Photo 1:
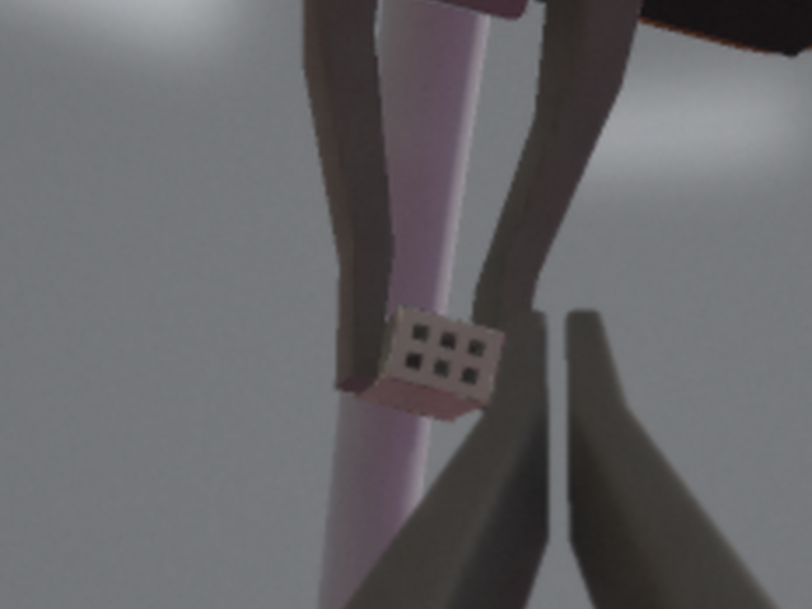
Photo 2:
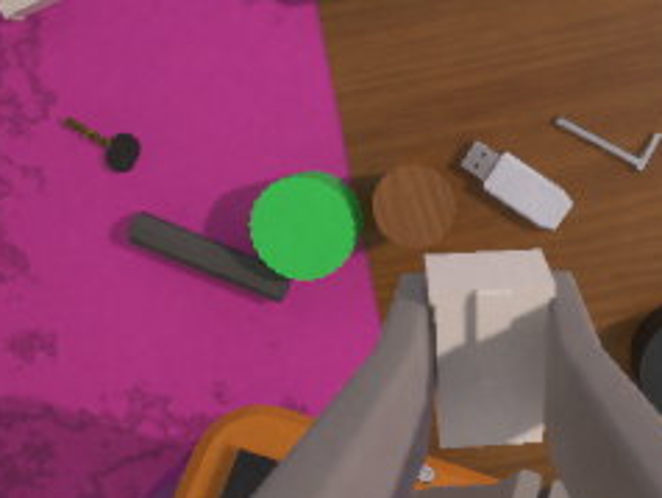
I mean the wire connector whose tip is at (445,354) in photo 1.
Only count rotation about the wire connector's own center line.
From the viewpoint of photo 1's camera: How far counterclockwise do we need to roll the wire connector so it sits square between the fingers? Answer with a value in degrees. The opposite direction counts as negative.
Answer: 7

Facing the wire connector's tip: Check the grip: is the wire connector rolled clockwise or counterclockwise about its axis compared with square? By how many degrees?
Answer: clockwise, 7 degrees
